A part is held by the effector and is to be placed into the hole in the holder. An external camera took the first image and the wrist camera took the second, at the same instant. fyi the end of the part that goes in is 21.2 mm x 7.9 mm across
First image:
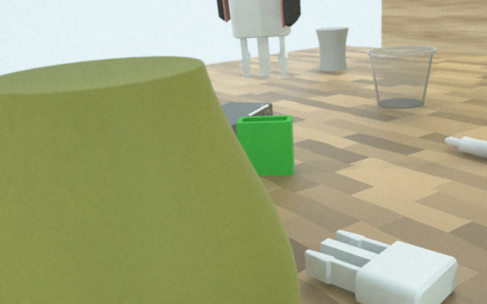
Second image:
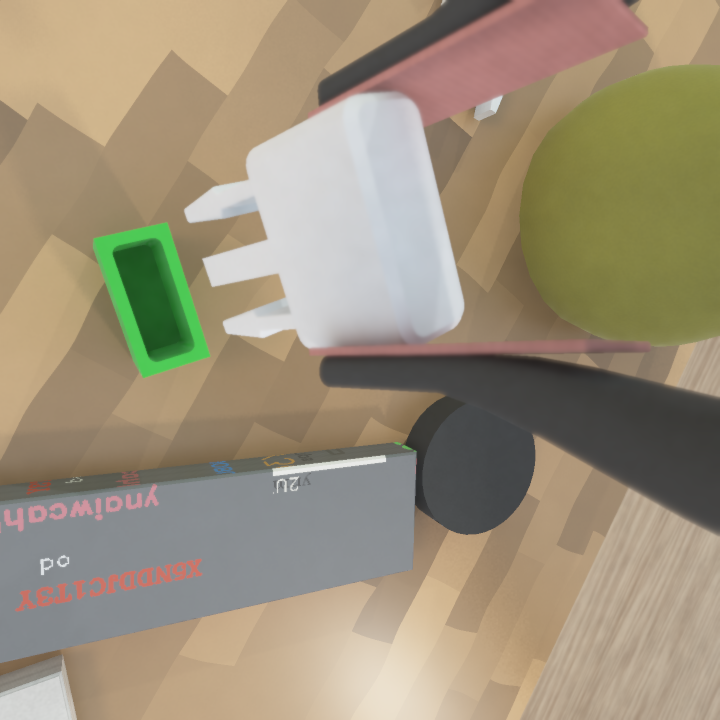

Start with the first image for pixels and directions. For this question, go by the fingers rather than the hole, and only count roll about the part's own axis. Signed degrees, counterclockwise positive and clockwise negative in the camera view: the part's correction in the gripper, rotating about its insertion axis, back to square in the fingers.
-21°
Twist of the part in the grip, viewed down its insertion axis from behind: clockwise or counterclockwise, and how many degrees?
Counterclockwise 21°
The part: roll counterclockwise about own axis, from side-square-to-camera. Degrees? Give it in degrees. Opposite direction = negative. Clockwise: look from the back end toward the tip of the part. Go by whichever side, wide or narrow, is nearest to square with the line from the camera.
-6
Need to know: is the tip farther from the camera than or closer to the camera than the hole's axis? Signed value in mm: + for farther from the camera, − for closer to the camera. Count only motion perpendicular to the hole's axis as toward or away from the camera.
-9.9
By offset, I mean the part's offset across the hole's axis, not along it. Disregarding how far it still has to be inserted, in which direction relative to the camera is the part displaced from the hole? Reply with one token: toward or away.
toward
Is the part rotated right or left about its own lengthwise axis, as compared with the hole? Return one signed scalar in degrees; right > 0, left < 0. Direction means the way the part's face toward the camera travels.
1
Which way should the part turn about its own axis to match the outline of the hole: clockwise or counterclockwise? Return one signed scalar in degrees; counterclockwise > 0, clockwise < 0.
-1
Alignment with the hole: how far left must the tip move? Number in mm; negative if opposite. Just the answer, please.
1.8
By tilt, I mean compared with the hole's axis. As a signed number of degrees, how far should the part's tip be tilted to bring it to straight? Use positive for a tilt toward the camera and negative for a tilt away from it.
+18°
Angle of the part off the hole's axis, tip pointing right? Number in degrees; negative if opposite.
1
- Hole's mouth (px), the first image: [264, 119]
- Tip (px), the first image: [265, 73]
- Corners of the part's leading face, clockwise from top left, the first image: [245, 70], [286, 68], [286, 76], [244, 78]
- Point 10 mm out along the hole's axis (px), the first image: [263, 99]
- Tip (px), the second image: [228, 266]
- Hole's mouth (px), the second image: [155, 300]
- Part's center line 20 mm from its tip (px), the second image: [306, 246]
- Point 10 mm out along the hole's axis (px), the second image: [161, 301]
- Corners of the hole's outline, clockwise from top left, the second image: [109, 247], [159, 236], [196, 349], [150, 364]
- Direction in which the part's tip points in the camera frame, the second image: [-0.68, 0.01, 0.73]
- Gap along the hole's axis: 23.8 mm
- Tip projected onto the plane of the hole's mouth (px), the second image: [201, 270]
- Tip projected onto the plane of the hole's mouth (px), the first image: [268, 123]
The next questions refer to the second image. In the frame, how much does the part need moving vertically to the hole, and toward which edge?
5.5 mm, toward the bottom edge
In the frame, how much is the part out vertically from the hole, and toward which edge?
5.5 mm, toward the top edge
